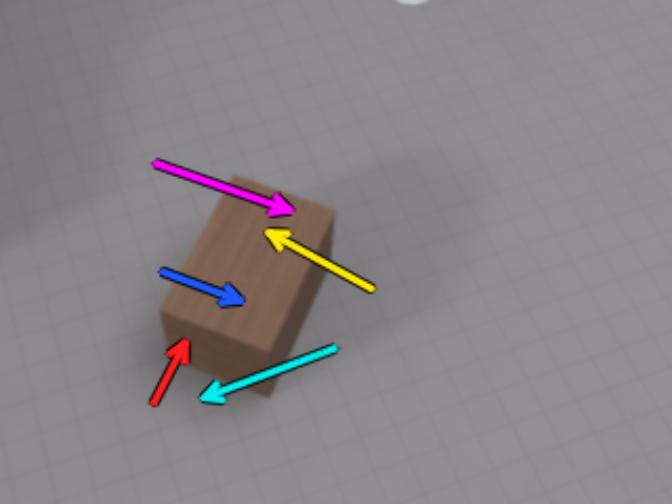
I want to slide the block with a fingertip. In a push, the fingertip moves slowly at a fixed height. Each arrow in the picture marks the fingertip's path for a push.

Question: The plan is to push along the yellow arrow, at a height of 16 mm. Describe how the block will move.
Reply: It slides, and turns counterclockwise by about 45° (seen from above).
